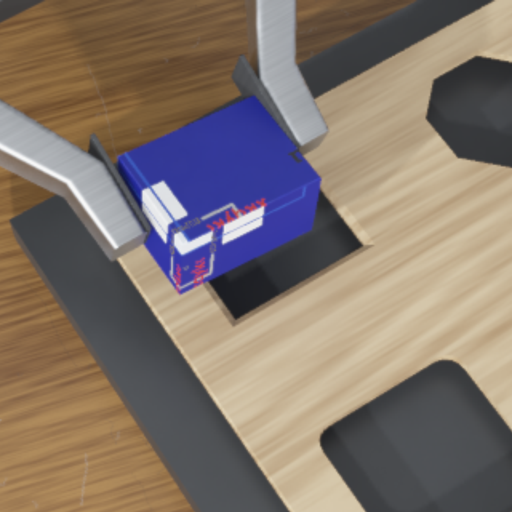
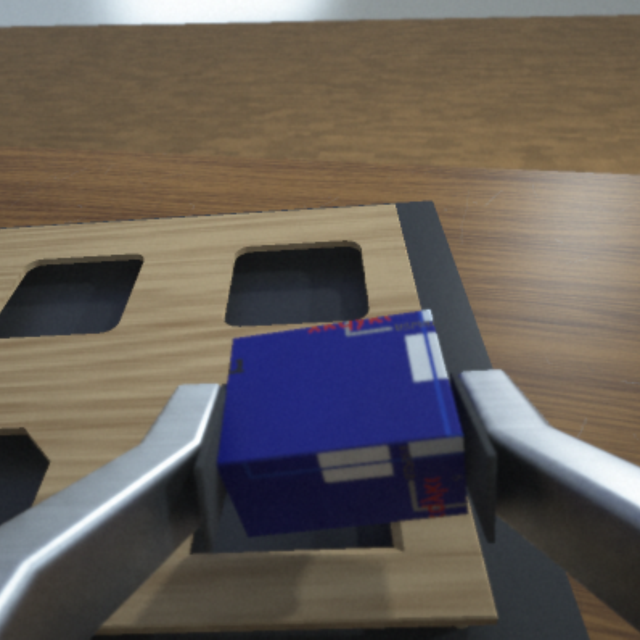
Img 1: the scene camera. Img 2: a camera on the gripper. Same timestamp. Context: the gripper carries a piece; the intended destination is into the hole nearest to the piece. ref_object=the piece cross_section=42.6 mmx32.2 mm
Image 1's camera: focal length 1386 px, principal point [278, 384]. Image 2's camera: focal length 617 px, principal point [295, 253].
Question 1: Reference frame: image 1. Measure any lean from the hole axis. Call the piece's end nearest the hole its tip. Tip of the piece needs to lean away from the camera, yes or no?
Yes
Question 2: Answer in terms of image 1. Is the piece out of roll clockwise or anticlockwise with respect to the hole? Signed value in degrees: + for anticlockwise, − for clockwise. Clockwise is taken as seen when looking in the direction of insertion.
0
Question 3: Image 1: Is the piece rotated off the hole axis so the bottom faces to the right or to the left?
Left
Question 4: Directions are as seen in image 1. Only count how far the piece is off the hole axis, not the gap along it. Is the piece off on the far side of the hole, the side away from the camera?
No
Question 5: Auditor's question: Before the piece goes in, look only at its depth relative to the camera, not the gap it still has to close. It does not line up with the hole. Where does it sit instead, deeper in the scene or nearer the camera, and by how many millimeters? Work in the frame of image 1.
Nearer the camera, 2.6 mm
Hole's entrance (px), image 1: [268, 236]
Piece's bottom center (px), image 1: [215, 220]
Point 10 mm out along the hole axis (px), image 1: [268, 218]
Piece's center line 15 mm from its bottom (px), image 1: [218, 187]
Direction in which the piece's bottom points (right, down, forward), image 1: [-0.09, 0.48, 0.87]
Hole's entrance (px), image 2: [291, 479]
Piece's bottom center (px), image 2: [350, 456]
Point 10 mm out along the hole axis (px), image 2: [287, 451]
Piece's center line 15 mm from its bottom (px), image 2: [339, 409]
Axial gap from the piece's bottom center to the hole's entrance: 14.3 mm
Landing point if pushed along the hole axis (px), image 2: [352, 498]
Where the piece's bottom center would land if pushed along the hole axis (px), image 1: [216, 245]
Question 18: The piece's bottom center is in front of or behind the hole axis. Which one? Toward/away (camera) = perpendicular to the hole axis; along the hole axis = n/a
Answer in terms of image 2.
In front
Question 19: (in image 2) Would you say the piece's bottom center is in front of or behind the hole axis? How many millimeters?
In front, 6.3 mm
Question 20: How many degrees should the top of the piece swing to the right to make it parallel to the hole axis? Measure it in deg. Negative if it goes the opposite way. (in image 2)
7
